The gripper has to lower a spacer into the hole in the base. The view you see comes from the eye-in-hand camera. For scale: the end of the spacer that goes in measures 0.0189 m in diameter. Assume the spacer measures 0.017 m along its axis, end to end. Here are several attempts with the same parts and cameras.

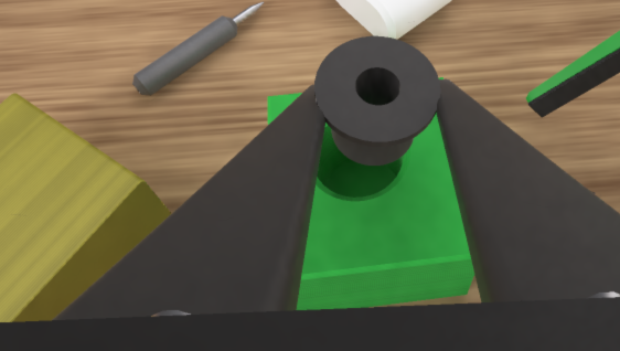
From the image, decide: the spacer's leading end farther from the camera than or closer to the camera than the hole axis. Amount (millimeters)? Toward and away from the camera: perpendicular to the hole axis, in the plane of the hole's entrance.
0.9 mm closer
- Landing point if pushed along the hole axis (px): (374, 152)
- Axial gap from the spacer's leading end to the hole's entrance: 12.5 mm

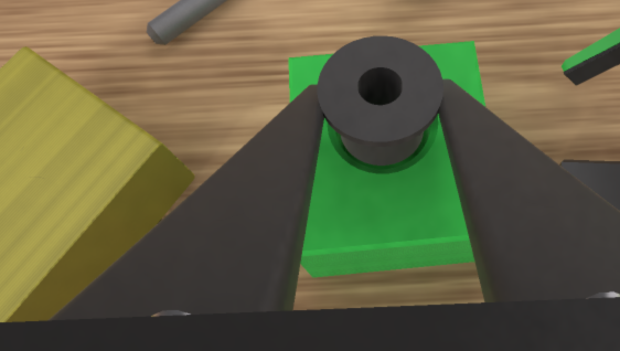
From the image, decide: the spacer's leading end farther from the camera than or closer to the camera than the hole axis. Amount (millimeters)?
3.3 mm closer
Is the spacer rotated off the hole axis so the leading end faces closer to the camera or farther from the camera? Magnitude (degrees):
8 deg closer
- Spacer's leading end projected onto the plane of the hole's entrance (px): (382, 133)
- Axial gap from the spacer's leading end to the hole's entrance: 3.8 mm

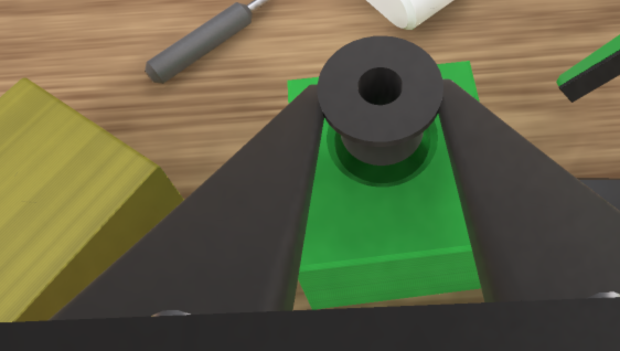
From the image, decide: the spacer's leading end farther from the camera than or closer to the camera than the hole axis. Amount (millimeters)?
0.8 mm closer
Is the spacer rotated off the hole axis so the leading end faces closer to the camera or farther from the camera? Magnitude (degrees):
0 deg
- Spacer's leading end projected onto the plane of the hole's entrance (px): (382, 138)
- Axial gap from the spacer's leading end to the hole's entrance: 5.3 mm

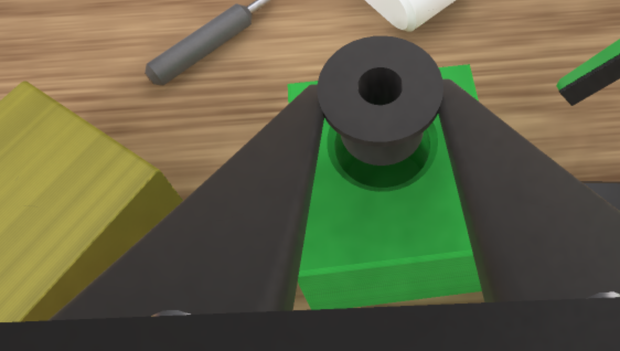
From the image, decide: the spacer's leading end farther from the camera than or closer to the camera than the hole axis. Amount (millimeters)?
0.0 mm
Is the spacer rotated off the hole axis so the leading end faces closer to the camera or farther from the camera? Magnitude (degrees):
0 deg
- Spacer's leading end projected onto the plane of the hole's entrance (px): (382, 139)
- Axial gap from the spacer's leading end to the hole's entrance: 6.0 mm
